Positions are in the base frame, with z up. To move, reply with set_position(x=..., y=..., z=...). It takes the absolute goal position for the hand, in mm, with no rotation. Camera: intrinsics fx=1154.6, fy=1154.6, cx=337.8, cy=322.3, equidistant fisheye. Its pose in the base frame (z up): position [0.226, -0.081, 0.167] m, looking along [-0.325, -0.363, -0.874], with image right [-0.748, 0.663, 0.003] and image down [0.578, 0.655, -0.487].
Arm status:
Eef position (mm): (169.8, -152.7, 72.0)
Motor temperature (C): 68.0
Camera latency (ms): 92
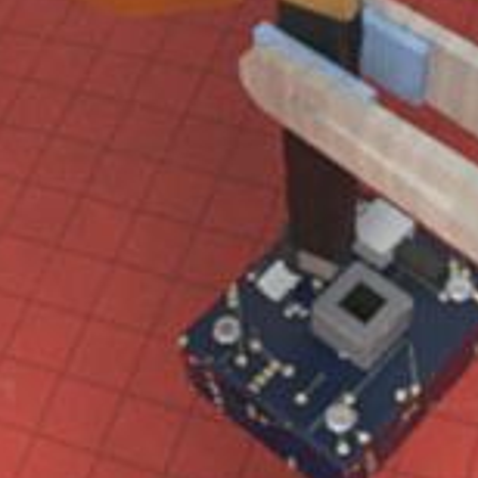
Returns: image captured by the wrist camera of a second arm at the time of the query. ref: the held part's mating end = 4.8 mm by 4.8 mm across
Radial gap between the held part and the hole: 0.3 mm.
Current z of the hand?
72.0
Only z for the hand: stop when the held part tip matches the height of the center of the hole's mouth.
set_position(x=169.8, y=-152.7, z=68.2)
